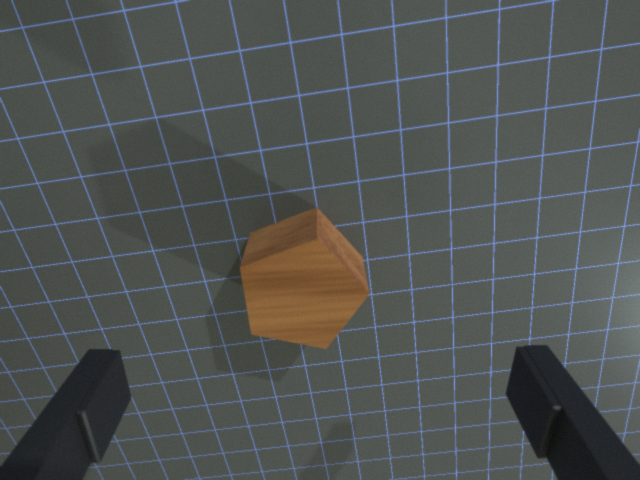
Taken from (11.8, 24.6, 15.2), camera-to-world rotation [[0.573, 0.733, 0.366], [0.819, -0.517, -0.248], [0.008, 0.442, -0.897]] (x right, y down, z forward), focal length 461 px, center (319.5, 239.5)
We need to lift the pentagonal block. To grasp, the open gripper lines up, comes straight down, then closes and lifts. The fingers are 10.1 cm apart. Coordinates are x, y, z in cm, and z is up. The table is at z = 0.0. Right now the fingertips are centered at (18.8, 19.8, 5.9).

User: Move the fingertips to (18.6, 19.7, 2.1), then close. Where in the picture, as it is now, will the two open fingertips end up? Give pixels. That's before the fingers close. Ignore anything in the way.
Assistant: (162, 291) and (463, 289)

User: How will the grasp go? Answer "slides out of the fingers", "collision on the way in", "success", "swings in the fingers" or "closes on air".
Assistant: success

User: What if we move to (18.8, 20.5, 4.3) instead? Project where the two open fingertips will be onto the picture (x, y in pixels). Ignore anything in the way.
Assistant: (163, 324) and (511, 321)
